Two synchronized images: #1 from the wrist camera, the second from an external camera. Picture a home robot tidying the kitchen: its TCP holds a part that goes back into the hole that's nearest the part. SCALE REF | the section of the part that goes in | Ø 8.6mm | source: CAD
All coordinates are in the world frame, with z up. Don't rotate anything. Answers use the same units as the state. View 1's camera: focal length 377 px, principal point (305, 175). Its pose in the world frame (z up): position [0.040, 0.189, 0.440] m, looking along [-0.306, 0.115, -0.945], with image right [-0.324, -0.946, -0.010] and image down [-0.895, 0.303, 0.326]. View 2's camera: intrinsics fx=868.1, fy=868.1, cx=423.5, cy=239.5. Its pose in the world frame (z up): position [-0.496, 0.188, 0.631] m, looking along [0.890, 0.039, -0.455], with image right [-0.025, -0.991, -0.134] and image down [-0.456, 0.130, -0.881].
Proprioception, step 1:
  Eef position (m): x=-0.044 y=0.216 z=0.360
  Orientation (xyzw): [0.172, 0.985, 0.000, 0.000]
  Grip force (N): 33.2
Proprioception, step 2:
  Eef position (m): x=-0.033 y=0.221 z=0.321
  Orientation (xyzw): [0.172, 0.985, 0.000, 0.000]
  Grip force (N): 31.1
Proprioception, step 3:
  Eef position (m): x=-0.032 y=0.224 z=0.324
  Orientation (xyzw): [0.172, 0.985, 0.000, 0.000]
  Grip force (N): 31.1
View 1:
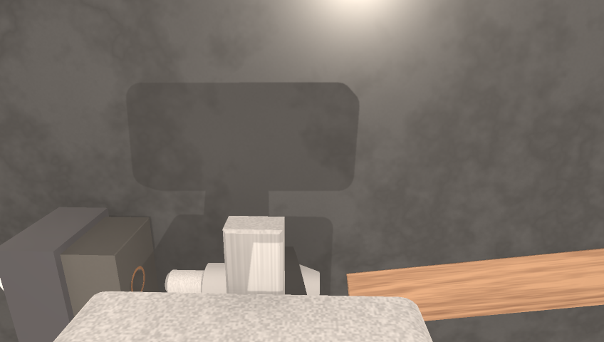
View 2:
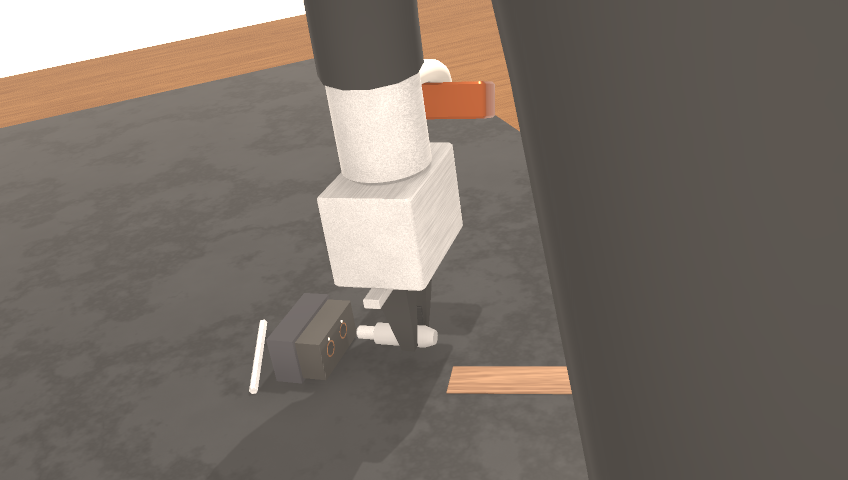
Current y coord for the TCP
0.224 m
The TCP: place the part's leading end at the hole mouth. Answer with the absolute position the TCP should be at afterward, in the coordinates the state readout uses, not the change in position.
x=-0.028 y=0.234 z=0.324
